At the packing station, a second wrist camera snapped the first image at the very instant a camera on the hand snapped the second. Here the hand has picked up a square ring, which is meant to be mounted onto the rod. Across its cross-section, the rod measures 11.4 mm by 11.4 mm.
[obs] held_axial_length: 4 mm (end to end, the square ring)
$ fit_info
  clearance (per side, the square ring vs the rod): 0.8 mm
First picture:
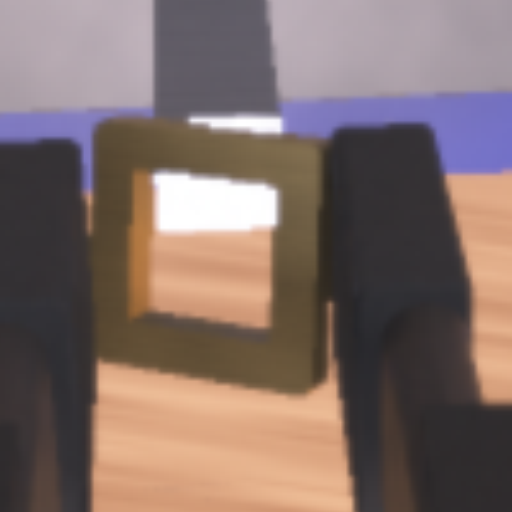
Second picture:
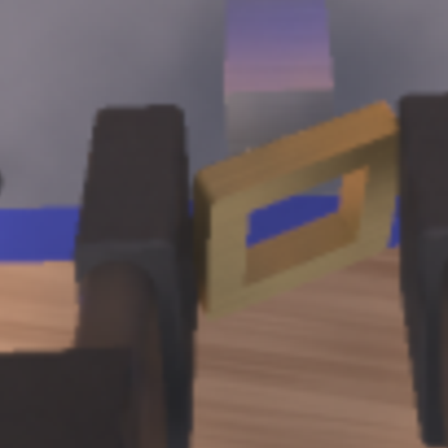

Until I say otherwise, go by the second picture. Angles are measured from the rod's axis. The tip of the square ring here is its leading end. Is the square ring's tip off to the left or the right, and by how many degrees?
The left, 25°

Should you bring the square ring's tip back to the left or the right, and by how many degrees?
The right, 25°
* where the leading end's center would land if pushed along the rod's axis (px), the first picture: (216, 175)

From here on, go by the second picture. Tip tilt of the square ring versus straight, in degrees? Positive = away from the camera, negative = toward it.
-22°
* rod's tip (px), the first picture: (219, 174)
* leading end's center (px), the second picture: (286, 196)
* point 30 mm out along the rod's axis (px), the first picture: (231, 383)
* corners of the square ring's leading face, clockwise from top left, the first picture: (115, 112), (338, 138), (329, 386), (107, 347)
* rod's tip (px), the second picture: (281, 136)
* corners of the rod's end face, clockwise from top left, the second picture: (224, 92), (333, 88), (336, 178), (230, 183)
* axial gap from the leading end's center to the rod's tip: 1.12 cm
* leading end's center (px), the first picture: (220, 246)
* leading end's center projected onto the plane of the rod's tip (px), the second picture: (283, 135)

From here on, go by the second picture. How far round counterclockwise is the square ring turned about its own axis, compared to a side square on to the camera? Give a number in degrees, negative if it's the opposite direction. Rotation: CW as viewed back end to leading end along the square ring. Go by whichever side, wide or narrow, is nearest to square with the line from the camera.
-20
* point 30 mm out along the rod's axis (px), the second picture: (287, 318)

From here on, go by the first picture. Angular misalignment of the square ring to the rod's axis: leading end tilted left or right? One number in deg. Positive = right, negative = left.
25

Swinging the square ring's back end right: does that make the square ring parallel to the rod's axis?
yes

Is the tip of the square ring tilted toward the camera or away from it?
away
